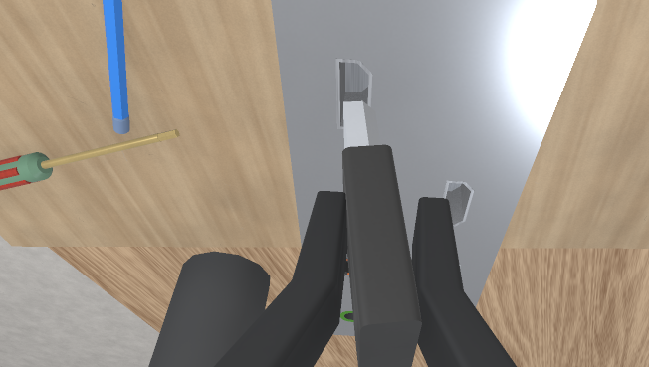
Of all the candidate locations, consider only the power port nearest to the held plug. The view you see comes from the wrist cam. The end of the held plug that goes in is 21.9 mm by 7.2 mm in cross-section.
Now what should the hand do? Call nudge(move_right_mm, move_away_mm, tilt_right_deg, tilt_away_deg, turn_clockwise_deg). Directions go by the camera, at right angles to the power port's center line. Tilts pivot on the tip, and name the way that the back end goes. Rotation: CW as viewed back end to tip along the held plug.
nudge(-2.4, 6.2, -10, -1, 1)
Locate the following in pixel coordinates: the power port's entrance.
[354, 97]
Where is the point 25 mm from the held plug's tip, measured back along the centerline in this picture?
[370, 222]
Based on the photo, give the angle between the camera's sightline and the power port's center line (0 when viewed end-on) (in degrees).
40°
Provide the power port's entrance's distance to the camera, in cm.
14.5 cm
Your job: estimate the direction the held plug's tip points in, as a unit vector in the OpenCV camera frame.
[-0.12, -0.80, 0.59]
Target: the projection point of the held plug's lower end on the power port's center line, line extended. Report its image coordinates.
[347, 152]
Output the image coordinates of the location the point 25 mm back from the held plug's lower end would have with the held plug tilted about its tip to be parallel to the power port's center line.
[350, 220]
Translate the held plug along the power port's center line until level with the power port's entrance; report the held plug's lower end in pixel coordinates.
[365, 79]
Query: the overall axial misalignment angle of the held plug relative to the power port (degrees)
10°
